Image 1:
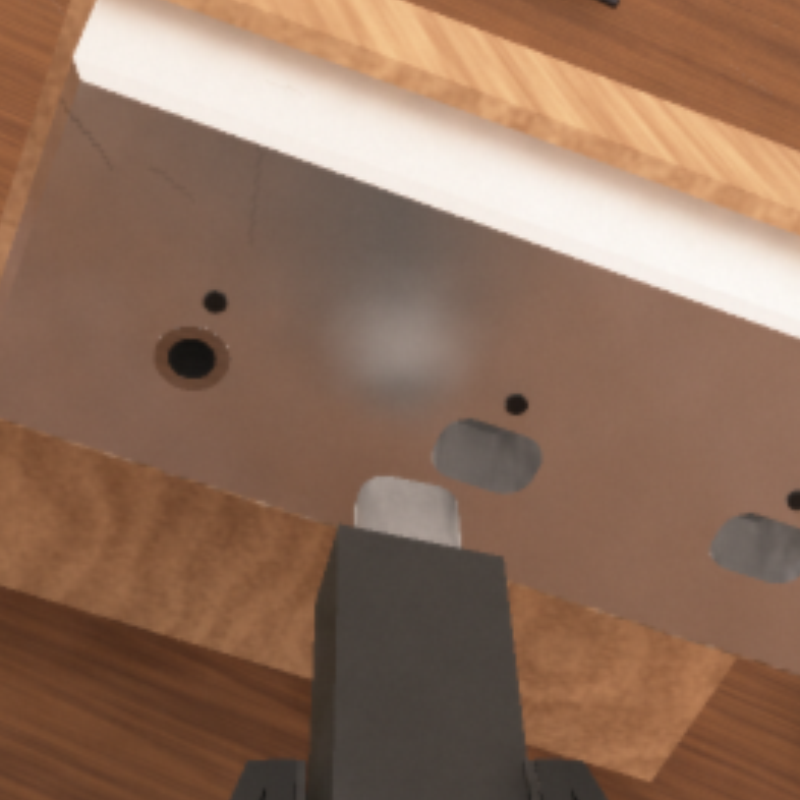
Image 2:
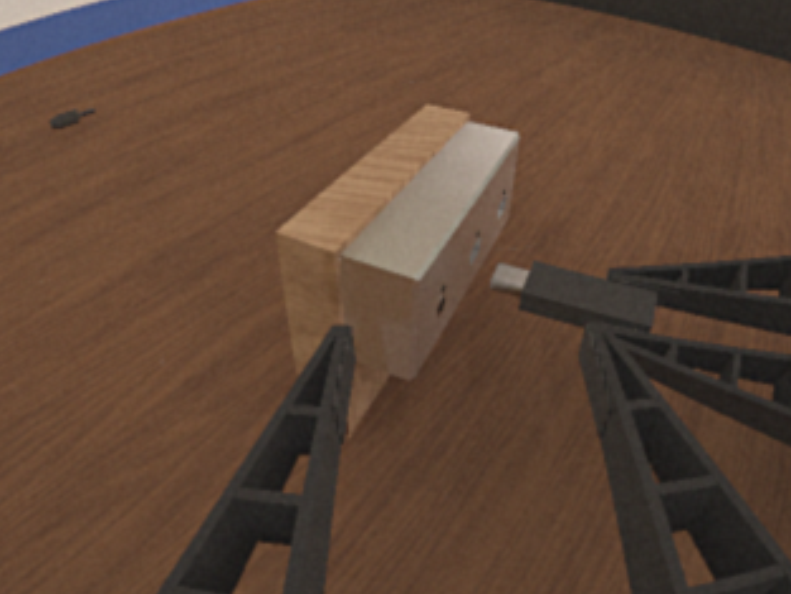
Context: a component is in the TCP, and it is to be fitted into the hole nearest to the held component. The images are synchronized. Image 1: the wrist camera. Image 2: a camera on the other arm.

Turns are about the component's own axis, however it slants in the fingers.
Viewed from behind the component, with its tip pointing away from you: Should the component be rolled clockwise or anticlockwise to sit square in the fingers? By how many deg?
Anticlockwise, 13.1 degrees
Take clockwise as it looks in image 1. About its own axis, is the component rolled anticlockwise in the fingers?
No
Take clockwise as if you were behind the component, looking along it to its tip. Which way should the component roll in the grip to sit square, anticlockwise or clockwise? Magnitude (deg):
Anticlockwise, 13.1 degrees
